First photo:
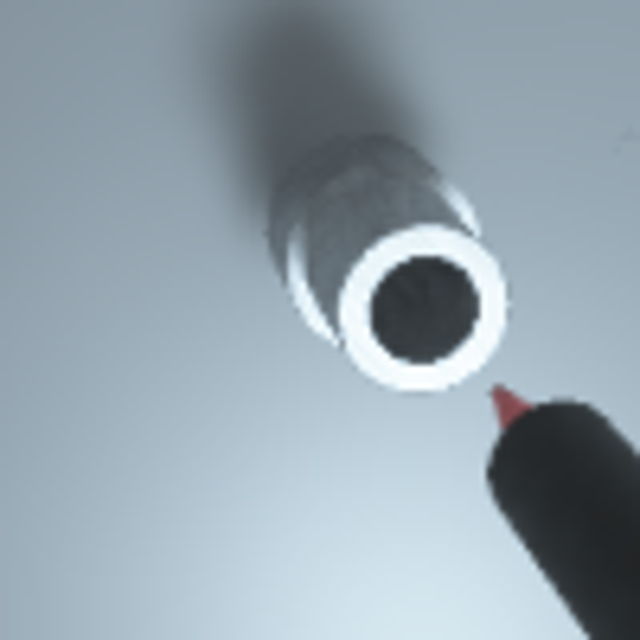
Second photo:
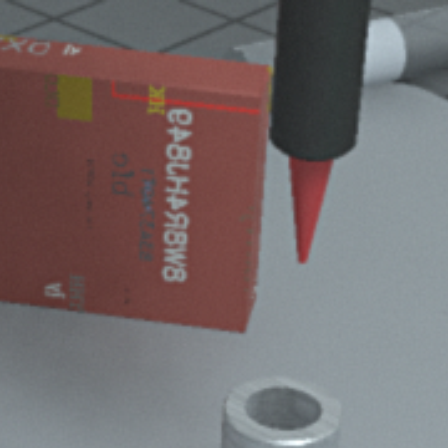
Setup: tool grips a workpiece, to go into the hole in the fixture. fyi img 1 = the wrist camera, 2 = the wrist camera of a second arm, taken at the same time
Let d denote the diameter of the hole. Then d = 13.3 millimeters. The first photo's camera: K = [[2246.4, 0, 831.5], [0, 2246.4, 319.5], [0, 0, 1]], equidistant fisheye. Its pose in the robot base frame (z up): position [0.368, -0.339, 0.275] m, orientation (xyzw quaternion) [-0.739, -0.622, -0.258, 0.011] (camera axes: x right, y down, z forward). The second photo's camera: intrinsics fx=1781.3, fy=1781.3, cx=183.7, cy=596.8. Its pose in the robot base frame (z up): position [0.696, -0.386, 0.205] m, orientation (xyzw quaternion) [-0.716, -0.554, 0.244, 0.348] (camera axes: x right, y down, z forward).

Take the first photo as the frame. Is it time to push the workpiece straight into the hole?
Yes. It's lined up and straight, so guide it straight in.
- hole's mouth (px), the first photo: (424, 310)
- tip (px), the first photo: (497, 392)
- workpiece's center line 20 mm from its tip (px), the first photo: (552, 462)
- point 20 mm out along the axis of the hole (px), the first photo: (467, 367)
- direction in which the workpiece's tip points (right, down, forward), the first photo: [-0.39, -0.31, 0.87]
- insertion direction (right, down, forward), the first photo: [-0.39, -0.31, 0.87]
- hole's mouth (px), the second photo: (283, 408)
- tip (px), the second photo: (302, 261)
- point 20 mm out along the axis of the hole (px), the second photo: (292, 306)
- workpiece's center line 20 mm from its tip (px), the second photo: (312, 145)
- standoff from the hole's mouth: 28.3 mm
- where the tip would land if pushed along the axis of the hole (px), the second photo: (289, 408)
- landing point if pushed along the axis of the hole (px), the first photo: (433, 309)
